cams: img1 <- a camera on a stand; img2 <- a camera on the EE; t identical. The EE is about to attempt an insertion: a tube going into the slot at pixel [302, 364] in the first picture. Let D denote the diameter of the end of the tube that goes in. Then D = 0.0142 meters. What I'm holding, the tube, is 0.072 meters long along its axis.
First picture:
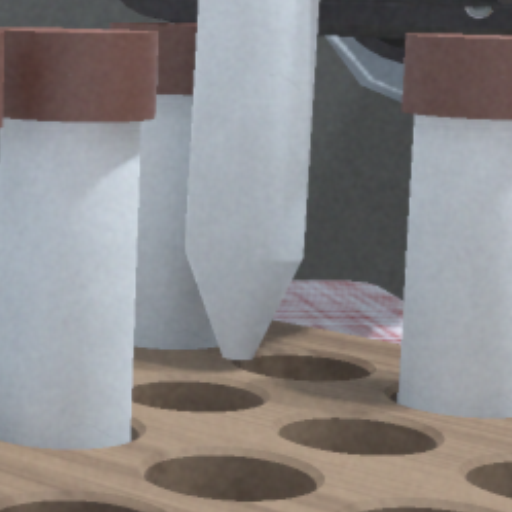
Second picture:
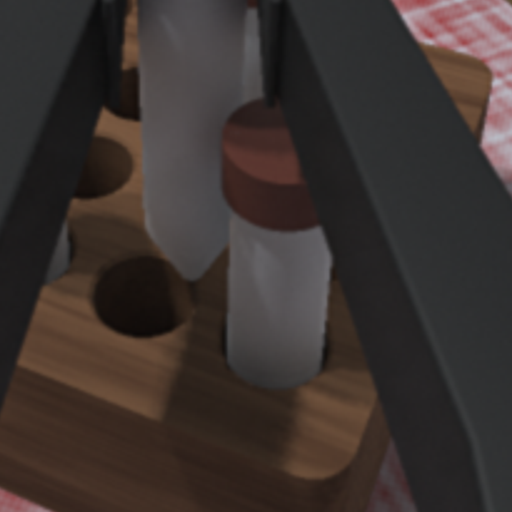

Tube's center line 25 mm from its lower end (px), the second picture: (191, 162)
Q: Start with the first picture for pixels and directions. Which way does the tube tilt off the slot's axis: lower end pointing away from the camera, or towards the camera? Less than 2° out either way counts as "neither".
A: Towards
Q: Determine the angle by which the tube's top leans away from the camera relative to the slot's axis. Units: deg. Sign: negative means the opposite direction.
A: 4
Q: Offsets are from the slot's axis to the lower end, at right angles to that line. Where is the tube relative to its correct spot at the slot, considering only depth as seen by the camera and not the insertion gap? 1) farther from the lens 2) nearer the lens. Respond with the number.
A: 2
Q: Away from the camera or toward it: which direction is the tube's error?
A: Toward the camera.
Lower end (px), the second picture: (191, 271)
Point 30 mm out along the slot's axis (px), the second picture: (140, 149)
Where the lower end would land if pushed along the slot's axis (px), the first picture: (237, 364)
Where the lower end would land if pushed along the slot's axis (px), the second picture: (191, 274)
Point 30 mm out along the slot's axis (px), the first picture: (315, 117)
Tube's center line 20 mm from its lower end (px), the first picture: (247, 192)
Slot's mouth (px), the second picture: (144, 292)
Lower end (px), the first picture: (237, 357)
